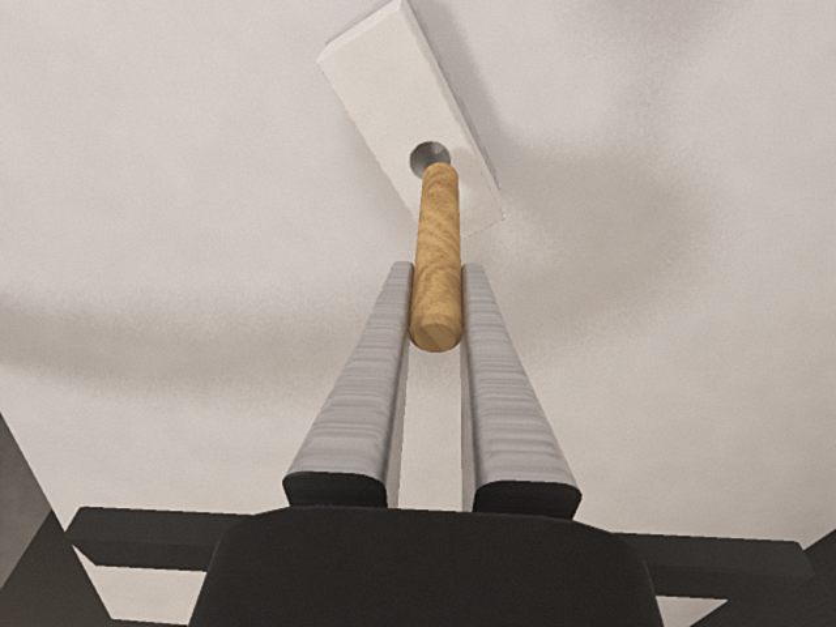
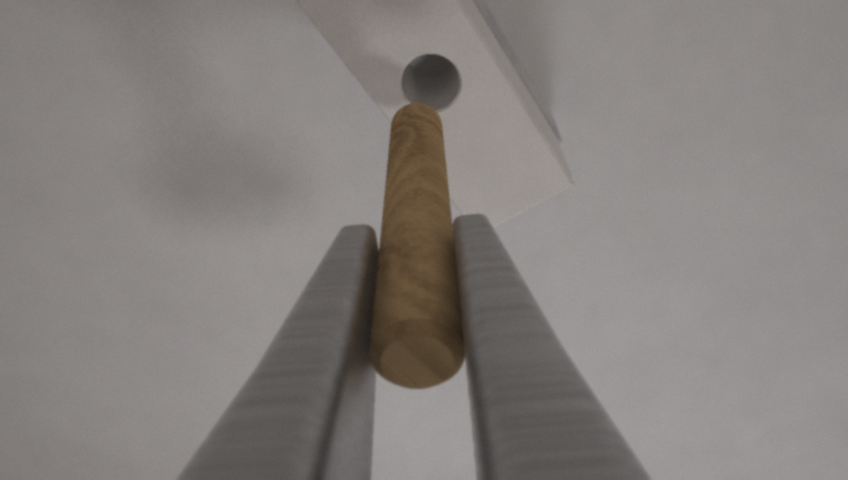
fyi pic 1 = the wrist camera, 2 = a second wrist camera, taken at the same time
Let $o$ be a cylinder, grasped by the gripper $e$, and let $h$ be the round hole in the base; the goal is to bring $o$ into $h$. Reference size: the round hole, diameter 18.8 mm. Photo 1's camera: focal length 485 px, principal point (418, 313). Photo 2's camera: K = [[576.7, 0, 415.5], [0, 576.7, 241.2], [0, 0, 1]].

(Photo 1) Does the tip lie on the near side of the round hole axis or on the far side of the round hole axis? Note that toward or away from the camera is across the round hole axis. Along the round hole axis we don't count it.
near side
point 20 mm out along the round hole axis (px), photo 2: (429, 108)
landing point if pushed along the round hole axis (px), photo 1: (439, 155)

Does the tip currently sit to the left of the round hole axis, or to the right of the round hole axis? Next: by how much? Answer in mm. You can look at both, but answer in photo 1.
right, 4.2 mm
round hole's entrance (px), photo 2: (430, 83)
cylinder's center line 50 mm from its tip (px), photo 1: (438, 244)
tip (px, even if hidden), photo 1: (440, 177)
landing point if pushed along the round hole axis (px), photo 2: (419, 94)
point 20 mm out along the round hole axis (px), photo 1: (430, 180)
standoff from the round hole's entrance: 24.0 mm
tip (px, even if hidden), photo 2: (416, 125)

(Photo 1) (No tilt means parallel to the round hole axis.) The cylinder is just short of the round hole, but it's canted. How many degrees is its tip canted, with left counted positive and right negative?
-2.4°

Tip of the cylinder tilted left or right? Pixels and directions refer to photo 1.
Right

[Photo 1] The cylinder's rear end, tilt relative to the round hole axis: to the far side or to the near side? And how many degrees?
far side, 2.3 degrees
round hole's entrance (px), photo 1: (430, 162)

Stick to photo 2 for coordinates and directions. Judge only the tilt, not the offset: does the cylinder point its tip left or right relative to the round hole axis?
left
